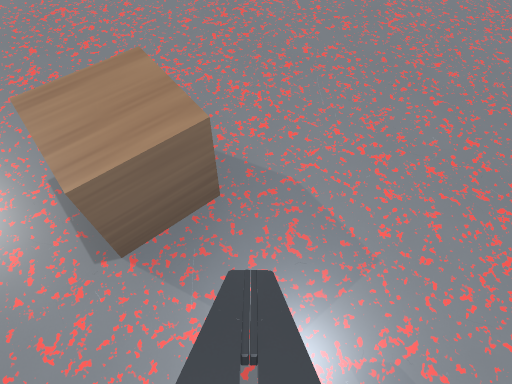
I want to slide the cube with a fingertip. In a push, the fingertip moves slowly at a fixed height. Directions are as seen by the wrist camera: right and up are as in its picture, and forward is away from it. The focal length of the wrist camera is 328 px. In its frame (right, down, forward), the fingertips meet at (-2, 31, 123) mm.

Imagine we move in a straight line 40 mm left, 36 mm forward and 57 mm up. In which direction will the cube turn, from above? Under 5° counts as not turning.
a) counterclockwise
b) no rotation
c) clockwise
a
